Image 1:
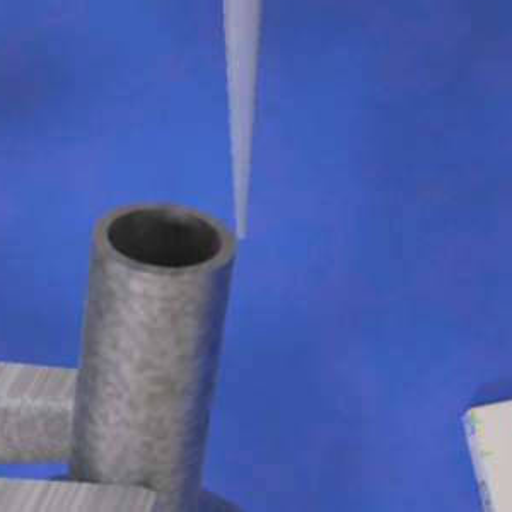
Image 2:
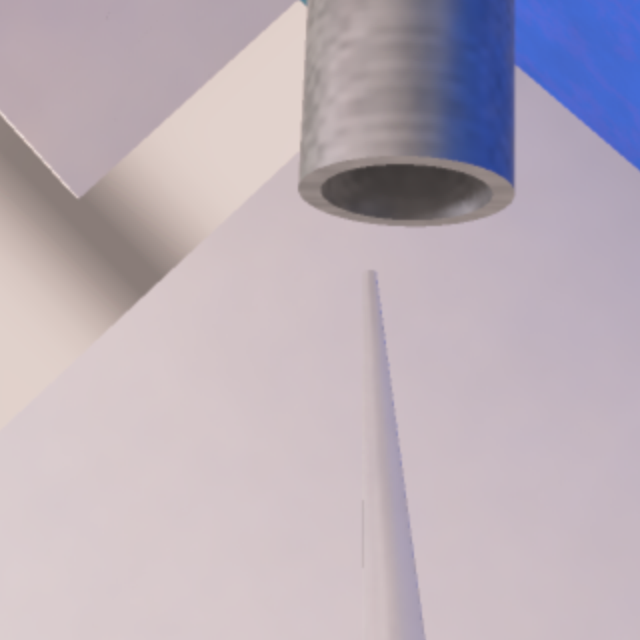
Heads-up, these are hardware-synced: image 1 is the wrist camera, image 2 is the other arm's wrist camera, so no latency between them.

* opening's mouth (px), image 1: (164, 237)
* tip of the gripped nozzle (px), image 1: (241, 237)
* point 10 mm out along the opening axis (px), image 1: (175, 151)
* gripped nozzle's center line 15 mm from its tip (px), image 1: (242, 93)
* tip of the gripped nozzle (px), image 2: (369, 273)
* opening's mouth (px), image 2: (406, 193)
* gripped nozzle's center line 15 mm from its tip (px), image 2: (382, 468)
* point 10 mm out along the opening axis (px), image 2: (403, 333)
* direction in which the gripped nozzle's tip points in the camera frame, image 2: [-0.10, -0.90, 0.43]
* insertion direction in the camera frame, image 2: [0.01, -0.95, 0.30]
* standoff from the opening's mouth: 3.4 mm
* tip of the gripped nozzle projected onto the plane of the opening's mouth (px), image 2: (371, 228)
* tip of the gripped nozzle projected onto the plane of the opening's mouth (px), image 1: (236, 266)
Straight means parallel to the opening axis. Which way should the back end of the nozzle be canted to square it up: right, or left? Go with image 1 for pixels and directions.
It should be canted right.
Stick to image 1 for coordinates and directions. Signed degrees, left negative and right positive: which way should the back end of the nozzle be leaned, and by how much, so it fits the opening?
+7°
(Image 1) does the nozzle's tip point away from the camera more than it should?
no
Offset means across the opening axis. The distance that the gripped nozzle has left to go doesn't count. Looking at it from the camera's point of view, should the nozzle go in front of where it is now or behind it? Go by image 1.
behind
